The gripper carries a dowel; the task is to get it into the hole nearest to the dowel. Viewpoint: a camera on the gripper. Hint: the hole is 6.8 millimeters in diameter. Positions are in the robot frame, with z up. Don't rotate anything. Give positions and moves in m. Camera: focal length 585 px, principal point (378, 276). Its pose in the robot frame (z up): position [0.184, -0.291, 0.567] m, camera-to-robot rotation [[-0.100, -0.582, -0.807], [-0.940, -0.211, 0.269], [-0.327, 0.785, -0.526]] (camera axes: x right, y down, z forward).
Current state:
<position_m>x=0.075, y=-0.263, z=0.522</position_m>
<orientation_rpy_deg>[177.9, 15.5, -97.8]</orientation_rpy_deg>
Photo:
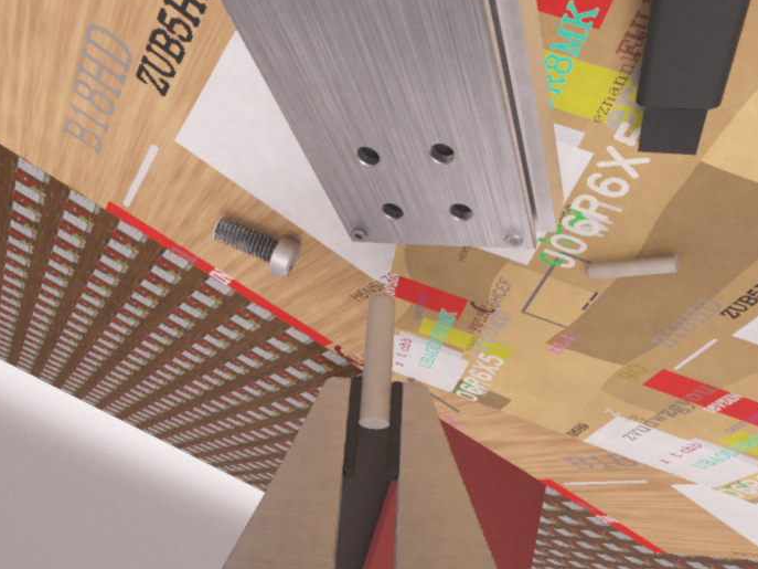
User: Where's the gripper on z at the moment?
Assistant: 0.522 m
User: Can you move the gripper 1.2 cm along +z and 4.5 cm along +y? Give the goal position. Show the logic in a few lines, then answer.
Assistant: Now at x=0.075, y=-0.263, z=0.522
Move by x=0.000, y=0.045, z=0.012
x: 0.075 + 0.000 = 0.075
y: -0.263 + 0.045 = -0.218
z: 0.522 + 0.012 = 0.534
=> x=0.075, y=-0.218, z=0.534
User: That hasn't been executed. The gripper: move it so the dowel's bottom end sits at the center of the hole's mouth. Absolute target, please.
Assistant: x=0.073, y=-0.263, z=0.473
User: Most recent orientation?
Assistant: [177.9, 15.5, -97.8]
